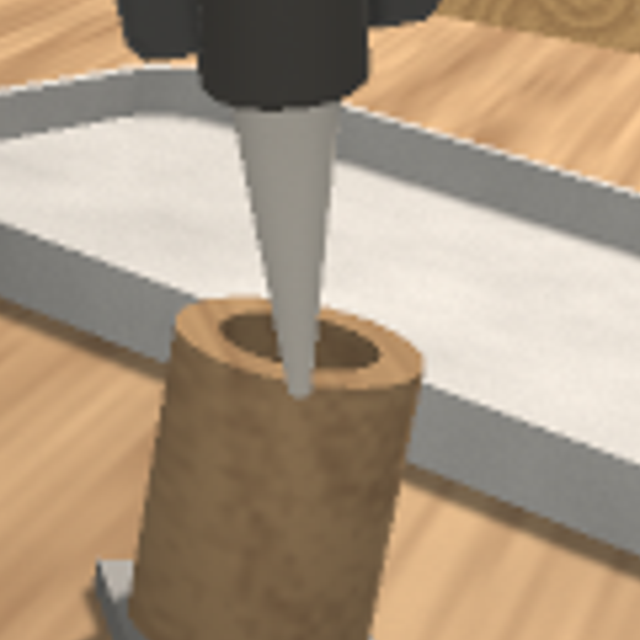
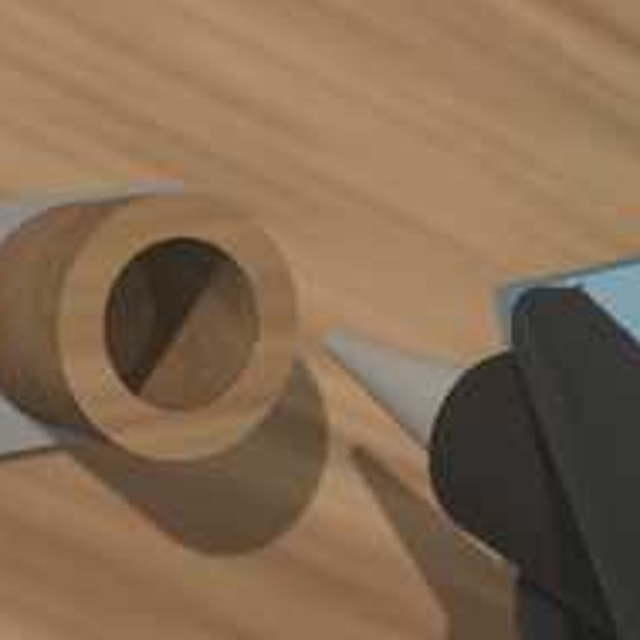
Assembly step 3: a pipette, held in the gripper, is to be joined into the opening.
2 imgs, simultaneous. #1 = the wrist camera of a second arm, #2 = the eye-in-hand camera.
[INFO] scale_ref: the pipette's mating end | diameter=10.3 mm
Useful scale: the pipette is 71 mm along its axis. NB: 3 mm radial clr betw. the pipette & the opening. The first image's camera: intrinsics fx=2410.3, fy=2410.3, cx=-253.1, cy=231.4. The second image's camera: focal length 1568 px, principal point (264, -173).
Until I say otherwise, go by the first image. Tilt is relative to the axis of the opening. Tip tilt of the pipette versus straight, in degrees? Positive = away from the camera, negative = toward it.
+4°
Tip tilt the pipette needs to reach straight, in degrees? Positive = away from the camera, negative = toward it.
-4°
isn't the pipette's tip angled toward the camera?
no
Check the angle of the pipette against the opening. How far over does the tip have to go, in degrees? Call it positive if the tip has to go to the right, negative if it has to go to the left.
-12°
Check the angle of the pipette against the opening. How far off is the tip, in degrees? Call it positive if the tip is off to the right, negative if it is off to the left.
+12°
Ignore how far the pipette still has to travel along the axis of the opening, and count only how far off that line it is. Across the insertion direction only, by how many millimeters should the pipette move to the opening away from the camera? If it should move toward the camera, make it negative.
+16.2 mm
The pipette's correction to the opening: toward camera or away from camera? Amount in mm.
Away from camera, 16.2 mm.
